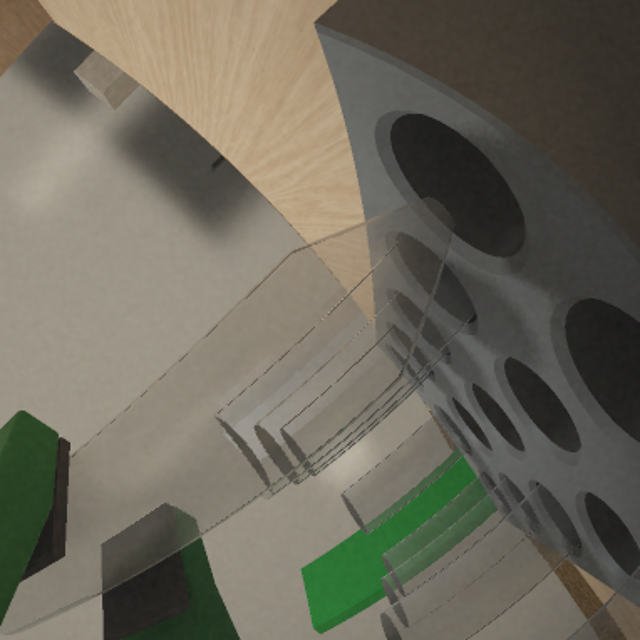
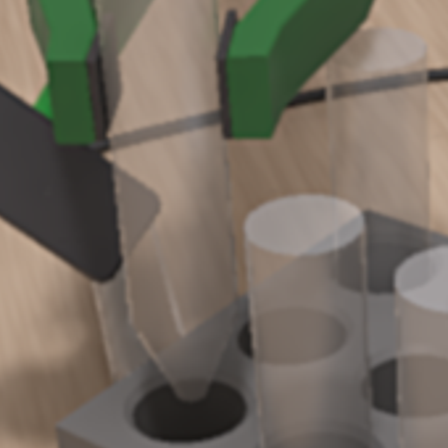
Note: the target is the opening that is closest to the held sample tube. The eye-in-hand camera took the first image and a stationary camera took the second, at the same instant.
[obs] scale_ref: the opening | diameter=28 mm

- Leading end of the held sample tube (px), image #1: (439, 213)
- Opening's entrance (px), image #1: (449, 195)
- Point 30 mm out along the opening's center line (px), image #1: (326, 326)
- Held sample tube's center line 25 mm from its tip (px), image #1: (337, 322)
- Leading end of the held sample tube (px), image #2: (191, 393)
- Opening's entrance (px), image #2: (189, 404)
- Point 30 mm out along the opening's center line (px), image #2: (178, 299)
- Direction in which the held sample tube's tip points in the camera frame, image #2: [0.05, 0.85, 0.53]
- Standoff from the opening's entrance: 0.0033 m
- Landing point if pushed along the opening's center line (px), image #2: (192, 404)
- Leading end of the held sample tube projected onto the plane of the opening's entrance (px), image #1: (450, 200)
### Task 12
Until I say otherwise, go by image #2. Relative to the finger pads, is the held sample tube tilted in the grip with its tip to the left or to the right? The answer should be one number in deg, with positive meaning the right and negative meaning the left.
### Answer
-0.9
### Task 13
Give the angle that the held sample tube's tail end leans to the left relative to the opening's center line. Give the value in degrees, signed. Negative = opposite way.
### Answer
-0.6
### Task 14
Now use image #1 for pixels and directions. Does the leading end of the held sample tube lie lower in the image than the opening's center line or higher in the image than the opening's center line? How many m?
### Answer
Lower, 0.0006 m
